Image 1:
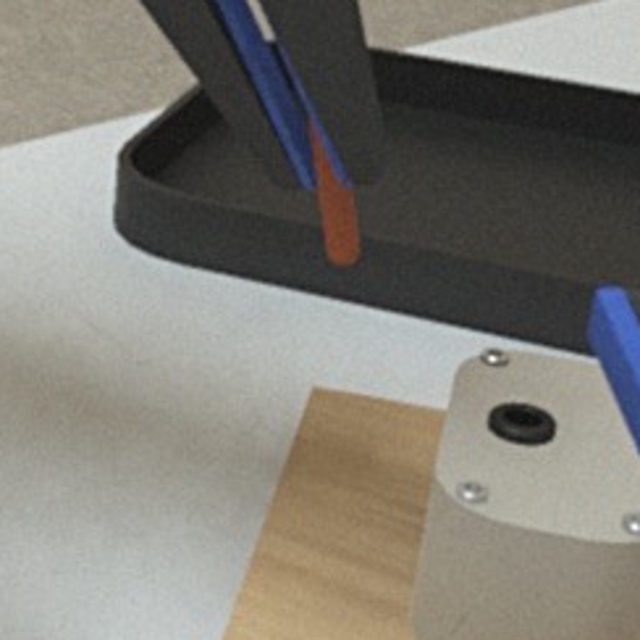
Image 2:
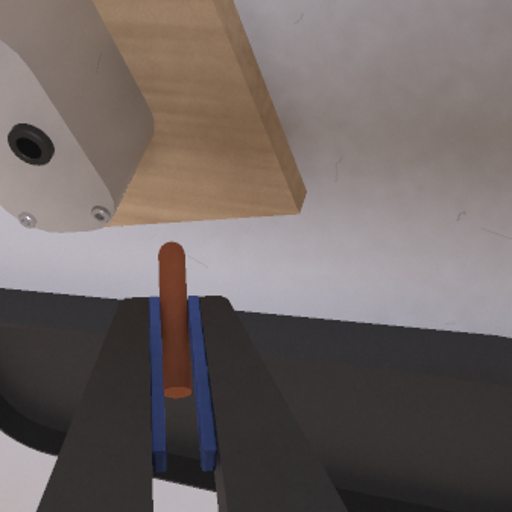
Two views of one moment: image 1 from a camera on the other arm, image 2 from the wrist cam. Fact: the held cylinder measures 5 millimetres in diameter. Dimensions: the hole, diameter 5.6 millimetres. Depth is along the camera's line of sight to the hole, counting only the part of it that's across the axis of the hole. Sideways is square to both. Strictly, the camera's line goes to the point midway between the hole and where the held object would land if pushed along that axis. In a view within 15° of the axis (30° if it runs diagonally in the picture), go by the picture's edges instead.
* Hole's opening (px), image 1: [523, 417]
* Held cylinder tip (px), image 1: [345, 264]
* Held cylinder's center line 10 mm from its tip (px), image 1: [336, 200]
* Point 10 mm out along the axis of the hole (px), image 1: [536, 355]
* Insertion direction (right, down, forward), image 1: [-0.04, 0.88, 0.48]
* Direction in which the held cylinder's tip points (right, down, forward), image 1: [0.17, 0.97, 0.19]
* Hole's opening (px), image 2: [28, 149]
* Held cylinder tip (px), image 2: [171, 244]
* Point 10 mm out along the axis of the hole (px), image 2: [7, 184]
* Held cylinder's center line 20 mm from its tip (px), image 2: [174, 338]
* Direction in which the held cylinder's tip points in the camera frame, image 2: [-0.01, -0.89, 0.46]
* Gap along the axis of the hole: 11 mm
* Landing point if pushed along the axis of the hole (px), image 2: [190, 200]
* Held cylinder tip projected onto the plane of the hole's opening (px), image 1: [336, 330]
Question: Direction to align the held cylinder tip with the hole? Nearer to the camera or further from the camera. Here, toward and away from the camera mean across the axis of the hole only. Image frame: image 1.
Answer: Nearer
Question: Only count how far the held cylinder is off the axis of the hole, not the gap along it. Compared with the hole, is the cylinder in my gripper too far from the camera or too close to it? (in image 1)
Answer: It's too far from the camera.
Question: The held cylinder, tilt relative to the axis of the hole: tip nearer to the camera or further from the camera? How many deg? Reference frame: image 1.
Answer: 13 deg nearer
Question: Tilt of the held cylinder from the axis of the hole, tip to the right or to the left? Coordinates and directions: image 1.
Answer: Right
